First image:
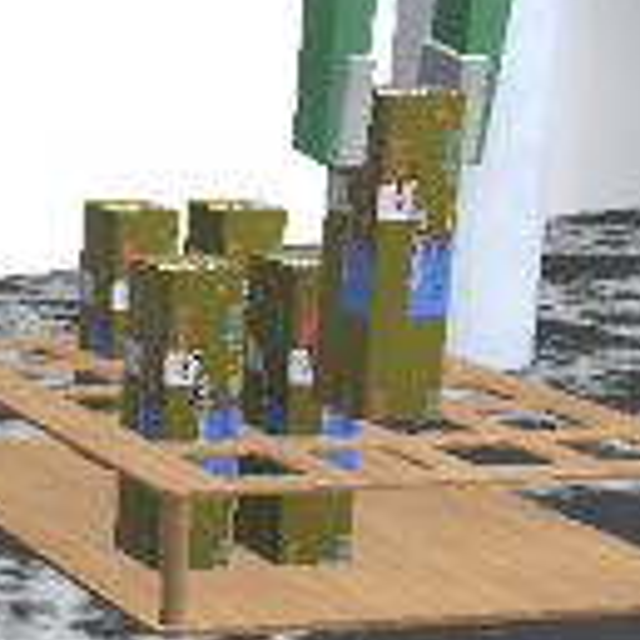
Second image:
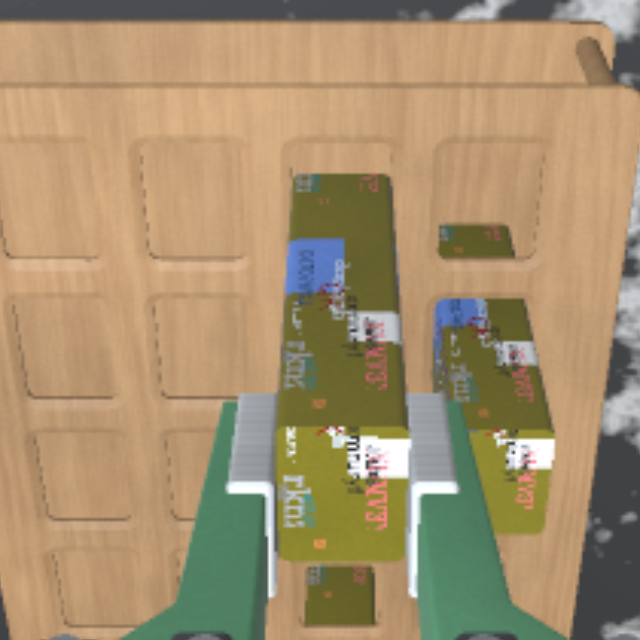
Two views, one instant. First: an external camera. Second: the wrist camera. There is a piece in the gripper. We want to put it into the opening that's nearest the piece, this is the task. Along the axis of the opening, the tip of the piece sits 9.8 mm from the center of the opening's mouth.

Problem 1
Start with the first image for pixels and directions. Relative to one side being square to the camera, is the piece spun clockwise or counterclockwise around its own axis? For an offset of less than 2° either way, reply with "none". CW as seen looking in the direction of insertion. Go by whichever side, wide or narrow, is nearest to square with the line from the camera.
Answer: counterclockwise
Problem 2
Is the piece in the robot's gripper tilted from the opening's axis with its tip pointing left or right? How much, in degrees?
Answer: 0°
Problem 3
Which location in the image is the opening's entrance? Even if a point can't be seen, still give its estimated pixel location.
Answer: (369, 455)
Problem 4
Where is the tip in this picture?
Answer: (373, 408)
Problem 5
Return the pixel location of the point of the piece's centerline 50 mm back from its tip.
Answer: (393, 161)
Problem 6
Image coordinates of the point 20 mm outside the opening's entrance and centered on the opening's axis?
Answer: (376, 359)
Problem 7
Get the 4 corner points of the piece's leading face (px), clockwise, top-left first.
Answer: (307, 399), (386, 396), (441, 418), (360, 421)
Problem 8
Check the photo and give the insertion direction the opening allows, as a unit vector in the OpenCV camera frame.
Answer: [-0.01, 0.95, 0.30]
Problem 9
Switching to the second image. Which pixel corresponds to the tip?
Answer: (341, 233)
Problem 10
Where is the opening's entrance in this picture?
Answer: (341, 205)
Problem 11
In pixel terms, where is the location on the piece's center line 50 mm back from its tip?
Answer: (342, 423)
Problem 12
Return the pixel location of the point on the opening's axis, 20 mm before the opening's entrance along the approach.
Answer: (342, 267)
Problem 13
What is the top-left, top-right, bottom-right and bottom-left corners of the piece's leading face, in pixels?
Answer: (292, 173), (392, 174), (389, 289), (294, 289)
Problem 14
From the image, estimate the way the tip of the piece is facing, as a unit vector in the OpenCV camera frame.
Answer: [0.00, -0.48, 0.88]
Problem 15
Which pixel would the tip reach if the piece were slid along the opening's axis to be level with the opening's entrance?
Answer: (341, 204)
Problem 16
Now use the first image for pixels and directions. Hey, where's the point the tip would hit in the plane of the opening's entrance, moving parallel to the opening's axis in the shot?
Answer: (370, 455)
